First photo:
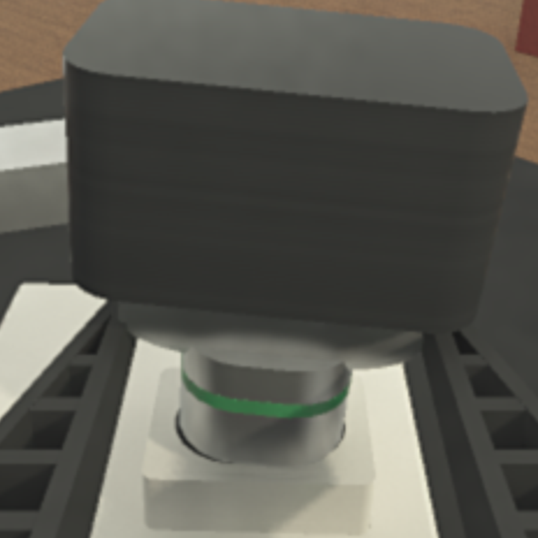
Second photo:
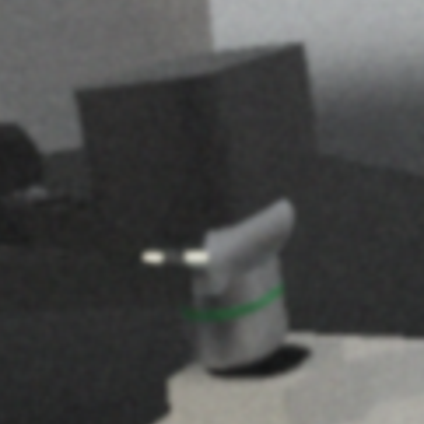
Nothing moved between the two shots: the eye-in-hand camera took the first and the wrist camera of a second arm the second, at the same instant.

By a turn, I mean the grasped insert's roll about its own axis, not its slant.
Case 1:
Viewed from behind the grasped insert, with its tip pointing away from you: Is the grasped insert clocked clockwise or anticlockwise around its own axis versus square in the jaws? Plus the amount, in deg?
Clockwise, 3.1°

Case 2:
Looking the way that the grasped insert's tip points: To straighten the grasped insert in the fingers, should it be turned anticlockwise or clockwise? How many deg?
Anticlockwise, 3.1°
